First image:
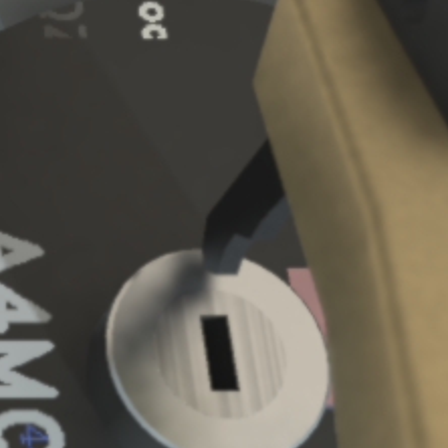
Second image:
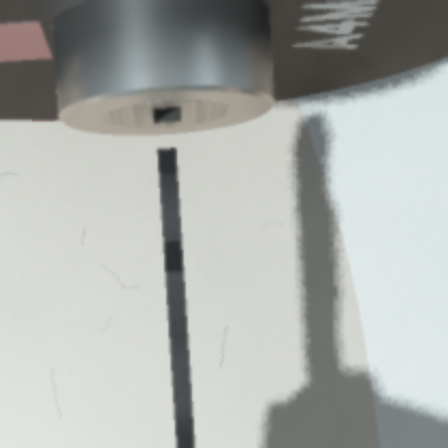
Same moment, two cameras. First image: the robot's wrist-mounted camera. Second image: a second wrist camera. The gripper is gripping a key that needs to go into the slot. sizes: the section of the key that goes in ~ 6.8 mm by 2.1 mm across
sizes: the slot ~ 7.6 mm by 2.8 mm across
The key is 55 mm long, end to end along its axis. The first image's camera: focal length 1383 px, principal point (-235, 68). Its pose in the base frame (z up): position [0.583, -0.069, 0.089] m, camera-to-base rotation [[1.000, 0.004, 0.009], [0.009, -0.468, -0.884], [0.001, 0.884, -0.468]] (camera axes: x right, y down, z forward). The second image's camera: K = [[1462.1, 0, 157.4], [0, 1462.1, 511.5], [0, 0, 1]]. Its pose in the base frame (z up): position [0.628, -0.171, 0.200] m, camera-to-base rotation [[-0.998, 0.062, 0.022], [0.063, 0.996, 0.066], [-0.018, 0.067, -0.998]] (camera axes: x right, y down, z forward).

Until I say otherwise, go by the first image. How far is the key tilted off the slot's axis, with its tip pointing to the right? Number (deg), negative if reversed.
0
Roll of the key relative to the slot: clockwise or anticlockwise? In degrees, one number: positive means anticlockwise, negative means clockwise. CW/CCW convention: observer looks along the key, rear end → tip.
0
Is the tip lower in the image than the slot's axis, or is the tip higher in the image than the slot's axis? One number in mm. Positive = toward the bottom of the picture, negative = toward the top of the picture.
-9
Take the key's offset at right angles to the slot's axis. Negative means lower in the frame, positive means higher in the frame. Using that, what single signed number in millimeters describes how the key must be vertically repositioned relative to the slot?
-9 mm
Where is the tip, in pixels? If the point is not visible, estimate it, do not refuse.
(213, 259)
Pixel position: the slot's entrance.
(219, 352)
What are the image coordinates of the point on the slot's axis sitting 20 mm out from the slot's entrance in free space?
(290, 285)
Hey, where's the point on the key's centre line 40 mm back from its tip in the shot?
(373, 72)
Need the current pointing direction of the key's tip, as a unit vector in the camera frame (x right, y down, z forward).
[-0.01, 0.47, 0.88]
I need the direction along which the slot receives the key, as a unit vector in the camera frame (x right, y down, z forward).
[-0.01, 0.47, 0.88]
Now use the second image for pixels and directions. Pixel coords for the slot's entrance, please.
(166, 114)
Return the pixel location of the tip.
(166, 149)
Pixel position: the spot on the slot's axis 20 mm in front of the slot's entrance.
(179, 314)
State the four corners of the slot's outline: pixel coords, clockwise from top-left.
(151, 107), (180, 105), (180, 121), (153, 123)
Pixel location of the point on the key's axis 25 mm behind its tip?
(181, 384)
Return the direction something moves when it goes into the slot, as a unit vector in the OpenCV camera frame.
[-0.06, -1.00, -0.07]
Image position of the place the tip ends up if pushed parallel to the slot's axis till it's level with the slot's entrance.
(165, 131)
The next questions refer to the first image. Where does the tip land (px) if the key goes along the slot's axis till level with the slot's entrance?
(207, 265)
